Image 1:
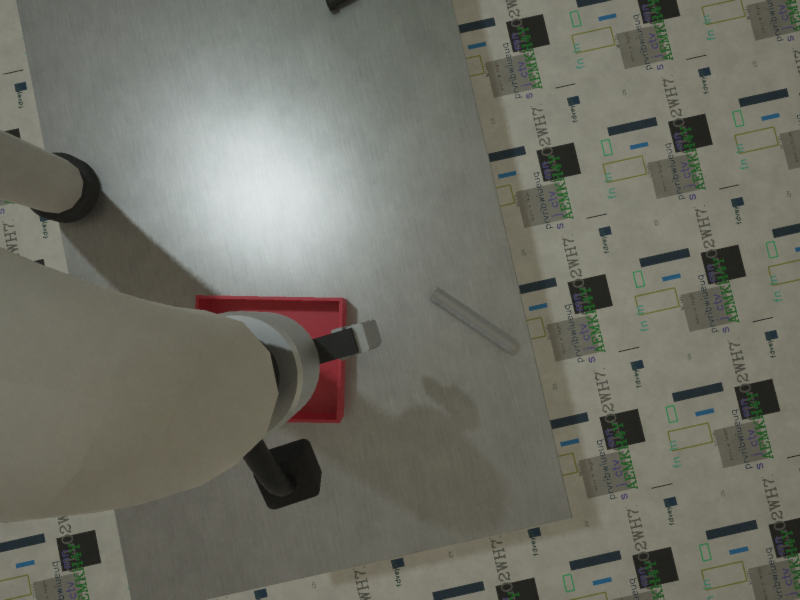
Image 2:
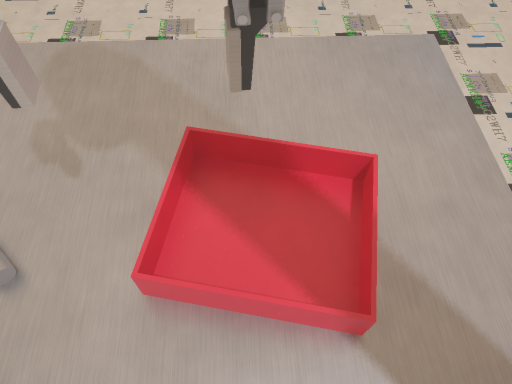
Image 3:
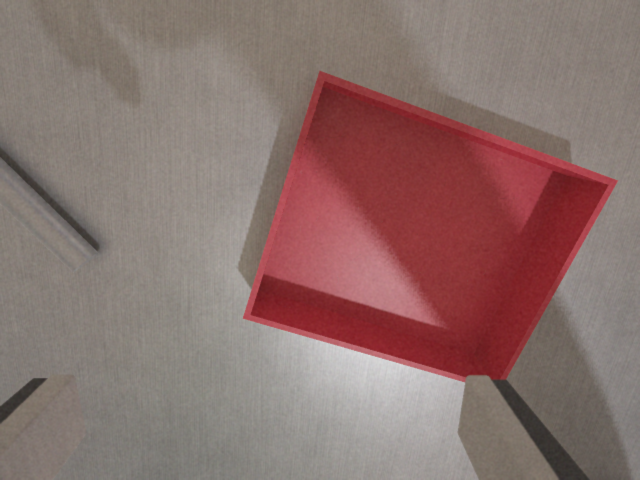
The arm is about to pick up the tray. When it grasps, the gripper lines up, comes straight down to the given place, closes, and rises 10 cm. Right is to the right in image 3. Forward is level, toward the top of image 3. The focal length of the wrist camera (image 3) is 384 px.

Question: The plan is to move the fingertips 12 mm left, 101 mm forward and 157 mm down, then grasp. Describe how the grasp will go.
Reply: A finger catches its edge, and pushes it aside.
